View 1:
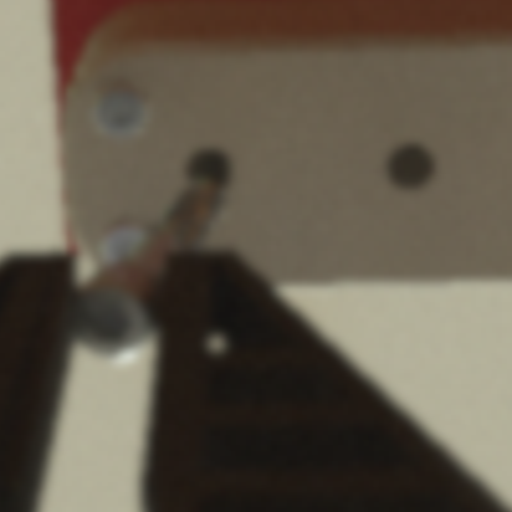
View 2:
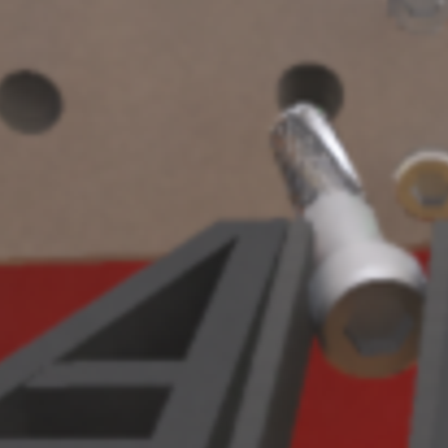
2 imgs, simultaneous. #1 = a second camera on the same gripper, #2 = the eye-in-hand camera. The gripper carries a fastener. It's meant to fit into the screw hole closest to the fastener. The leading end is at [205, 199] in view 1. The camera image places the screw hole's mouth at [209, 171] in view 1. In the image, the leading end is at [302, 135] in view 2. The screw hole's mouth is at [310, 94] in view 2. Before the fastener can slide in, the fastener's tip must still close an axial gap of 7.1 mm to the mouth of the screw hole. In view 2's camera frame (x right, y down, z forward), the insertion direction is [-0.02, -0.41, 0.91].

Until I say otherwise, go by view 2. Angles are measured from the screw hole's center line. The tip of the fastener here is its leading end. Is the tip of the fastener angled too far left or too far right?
Too far left
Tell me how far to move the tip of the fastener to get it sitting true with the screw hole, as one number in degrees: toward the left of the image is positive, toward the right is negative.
-13°
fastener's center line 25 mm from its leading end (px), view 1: [110, 318]
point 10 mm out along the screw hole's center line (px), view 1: [206, 211]
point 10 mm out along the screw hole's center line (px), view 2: [295, 155]
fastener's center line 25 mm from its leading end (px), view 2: [376, 320]
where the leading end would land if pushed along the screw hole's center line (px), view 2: [312, 94]
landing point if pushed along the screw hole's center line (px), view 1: [207, 171]
